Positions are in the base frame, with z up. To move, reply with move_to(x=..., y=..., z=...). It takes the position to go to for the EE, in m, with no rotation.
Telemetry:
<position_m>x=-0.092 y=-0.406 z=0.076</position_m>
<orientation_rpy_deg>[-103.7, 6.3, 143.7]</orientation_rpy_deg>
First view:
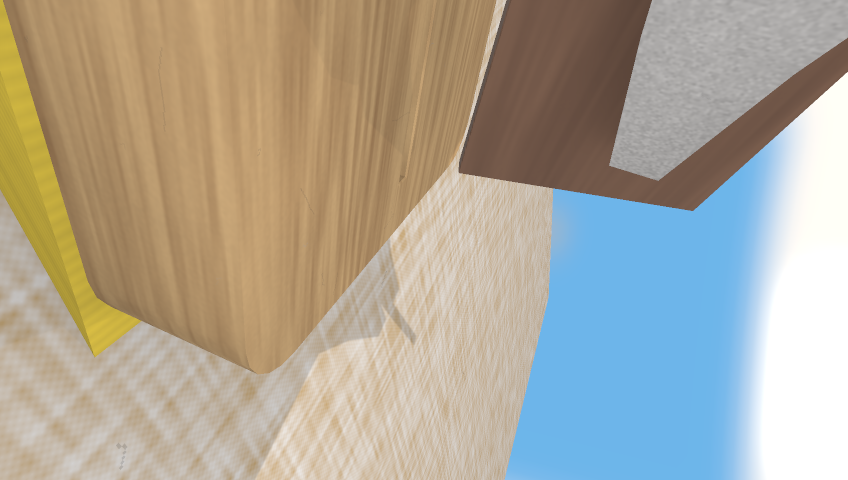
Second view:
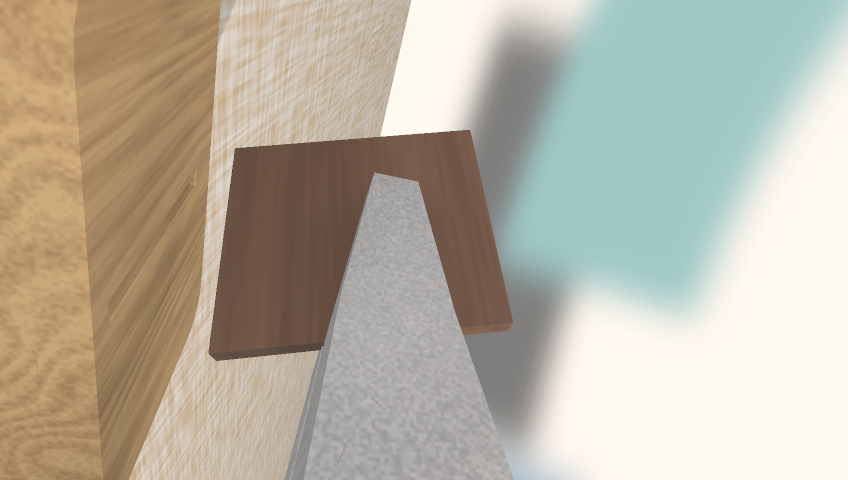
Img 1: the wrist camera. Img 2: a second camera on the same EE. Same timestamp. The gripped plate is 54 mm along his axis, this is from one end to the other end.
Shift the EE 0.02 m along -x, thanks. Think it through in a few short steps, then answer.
Now at x=-0.092 y=-0.406 z=0.076
Move by x=-0.020 y=0.000 z=0.000
x: -0.092 - 0.020 = -0.112
y: -0.406 + 0.000 = -0.406
z: 0.076 + 0.000 = 0.076
=> move_to(x=-0.112, y=-0.406, z=0.076)
